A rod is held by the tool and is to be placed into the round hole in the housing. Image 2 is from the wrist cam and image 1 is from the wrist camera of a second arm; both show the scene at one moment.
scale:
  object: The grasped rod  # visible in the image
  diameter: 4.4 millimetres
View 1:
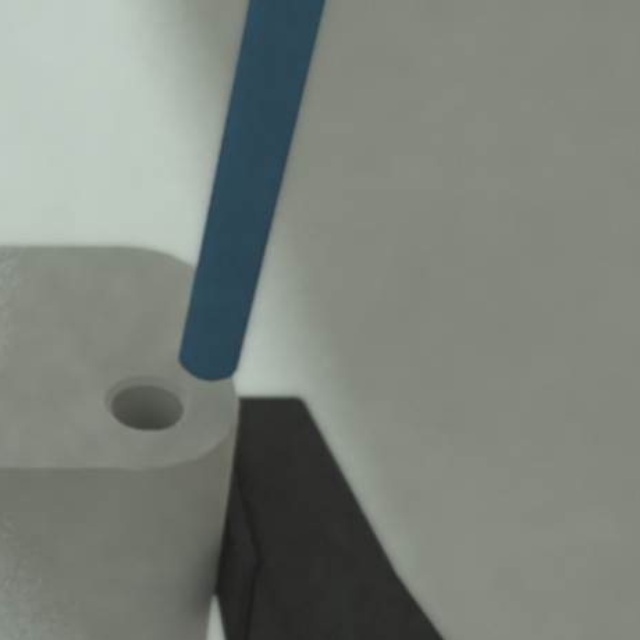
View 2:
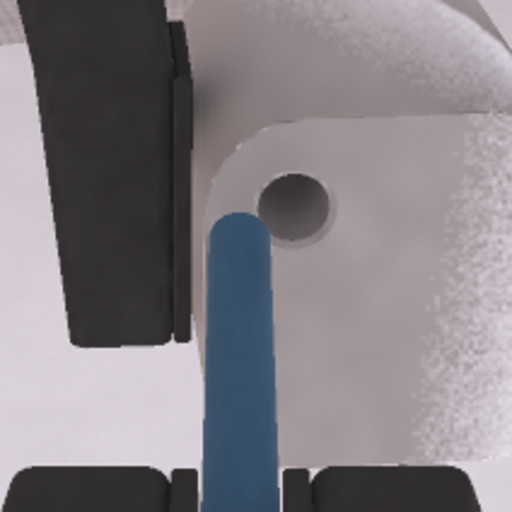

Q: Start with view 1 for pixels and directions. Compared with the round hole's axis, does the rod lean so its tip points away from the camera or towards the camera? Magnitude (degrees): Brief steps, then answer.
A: Tip at (207, 367)
20 mm back along its center line: (263, 107)
If it were straight, that would be at (235, 108)
The difference has a component of 3.8 px away from the camera
At about 7.2 px/mm, that's 3.8 / 7.2 = 0.5 mm
Its tail end leans asin(0.5 / 20) = 1° that way, so its tip points towards the camera
=> 1° towards

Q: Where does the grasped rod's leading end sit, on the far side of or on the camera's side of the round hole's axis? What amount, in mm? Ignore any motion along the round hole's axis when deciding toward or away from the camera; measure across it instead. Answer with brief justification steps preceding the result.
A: View 1: tip at (207, 367), round hole at (147, 402)
View 2: tip at (239, 237), round hole at (294, 210)
Let g be the gap along the axis, d the offset away from view 1's camera, and s the offset to the right in view 1
s ≈ 4.0 mm
In view 1 it looks 2.8 mm out along the axis: 0.77 g + 0.63 d - 0.02 s = 2.8
In view 2 it looks 0.7 mm out along the axis: 0.39 g + 0.84 d - 0.38 s = 0.7
Solving: g = 2.5 mm, d = 1.5 mm
=> 1.5 mm to the far side

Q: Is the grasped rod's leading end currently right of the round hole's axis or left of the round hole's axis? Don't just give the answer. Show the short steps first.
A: Tip at (207, 367), round hole at (147, 402)
Gap along the axis ≈ 2.5 mm
Pushed straight in, it lands at (204, 394)
Its miss has a component of 55.7 px right
Scale that way ≈ 13.92 px/mm
Offset = 55.7 / 13.92 = 4.0 mm
=> right

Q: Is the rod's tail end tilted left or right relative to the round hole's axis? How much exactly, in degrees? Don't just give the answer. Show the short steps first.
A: Tip at (207, 367)
20 mm back along its center line: (263, 107)
If it were straight, that would be at (235, 108)
The difference has a component of 28.1 px right
At about 16.57 px/mm, that's 28.1 / 16.57 = 1.7 mm
Its tail end leans asin(1.7 / 20) = 5° that way, so its tip points left
=> 5° right
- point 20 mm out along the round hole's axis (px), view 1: (165, 152)
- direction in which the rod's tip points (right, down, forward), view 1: [-0.09, 0.79, 0.61]
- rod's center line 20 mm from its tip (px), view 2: (240, 367)
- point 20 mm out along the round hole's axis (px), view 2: (330, 330)
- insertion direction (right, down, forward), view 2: [-0.06, -0.44, 0.90]
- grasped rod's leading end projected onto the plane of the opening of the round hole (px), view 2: (236, 223)

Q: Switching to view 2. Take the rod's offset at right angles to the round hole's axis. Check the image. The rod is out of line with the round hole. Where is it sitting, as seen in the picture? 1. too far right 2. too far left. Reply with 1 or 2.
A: 2

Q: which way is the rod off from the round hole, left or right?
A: left
